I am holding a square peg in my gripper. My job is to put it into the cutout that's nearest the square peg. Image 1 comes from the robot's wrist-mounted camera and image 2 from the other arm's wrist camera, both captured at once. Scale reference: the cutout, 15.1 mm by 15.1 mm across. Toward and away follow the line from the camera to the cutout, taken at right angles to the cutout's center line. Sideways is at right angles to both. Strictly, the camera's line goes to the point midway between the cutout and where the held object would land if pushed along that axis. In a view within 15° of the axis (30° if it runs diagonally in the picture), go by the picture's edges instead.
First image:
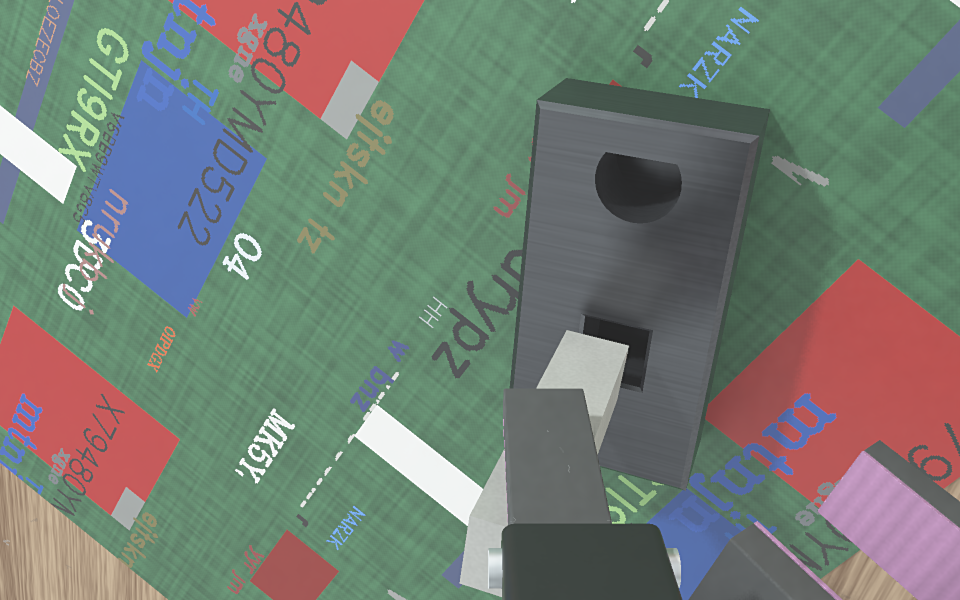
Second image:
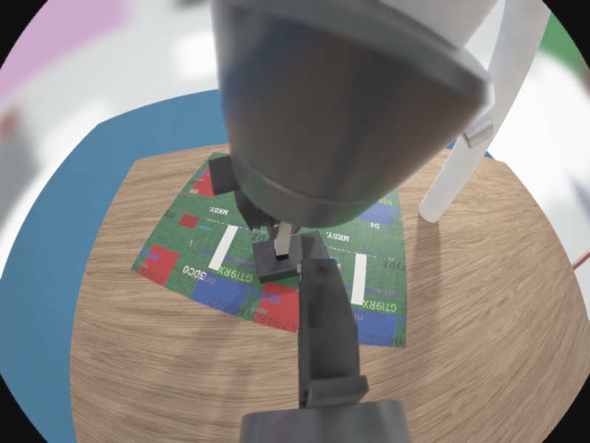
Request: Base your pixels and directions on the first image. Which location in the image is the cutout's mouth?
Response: (611,353)

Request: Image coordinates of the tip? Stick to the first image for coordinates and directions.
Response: (592,365)

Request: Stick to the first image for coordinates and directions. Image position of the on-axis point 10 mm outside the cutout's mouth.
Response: (601,374)

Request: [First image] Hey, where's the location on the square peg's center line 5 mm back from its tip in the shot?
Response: (587,375)

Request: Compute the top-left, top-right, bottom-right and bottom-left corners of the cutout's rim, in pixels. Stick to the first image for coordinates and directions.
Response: (584,317), (648,332), (639,389), (576,373)

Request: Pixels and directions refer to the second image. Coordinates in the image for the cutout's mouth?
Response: (281,254)

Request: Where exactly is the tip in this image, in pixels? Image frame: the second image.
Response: (281,249)

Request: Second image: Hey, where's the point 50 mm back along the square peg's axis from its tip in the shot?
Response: (282,225)

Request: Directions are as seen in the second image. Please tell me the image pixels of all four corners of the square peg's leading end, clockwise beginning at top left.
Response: (274,244), (285,243), (288,253), (276,255)

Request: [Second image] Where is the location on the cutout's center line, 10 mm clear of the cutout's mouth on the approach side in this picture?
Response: (281,250)

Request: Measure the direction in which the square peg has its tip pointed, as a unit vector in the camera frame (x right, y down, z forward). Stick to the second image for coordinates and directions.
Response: [-0.09, 0.57, 0.81]

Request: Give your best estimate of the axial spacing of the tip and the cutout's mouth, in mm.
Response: 7.5 mm

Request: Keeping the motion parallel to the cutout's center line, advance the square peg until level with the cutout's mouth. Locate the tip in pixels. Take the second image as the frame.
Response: (281,252)

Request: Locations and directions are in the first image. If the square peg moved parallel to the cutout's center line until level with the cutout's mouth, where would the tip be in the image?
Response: (600,350)

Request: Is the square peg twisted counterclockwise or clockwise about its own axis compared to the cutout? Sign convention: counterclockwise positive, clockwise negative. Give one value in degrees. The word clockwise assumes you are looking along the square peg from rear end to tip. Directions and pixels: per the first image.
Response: -3

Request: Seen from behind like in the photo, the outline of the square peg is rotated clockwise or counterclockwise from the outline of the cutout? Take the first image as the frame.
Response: clockwise

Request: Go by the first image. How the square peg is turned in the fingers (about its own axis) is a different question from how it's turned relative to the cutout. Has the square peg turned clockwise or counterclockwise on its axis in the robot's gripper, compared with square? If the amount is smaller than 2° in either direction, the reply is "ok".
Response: clockwise

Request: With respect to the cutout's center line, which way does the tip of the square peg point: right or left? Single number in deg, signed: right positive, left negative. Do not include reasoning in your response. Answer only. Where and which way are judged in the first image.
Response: -3

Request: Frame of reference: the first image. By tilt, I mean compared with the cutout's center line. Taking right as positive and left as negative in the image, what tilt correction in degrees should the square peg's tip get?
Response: 3°

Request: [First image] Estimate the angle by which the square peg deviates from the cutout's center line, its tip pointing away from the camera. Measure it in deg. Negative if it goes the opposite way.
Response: +3

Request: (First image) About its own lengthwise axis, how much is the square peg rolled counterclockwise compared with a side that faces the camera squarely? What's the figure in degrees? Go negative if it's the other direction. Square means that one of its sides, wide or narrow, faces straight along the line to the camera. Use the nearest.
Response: +10
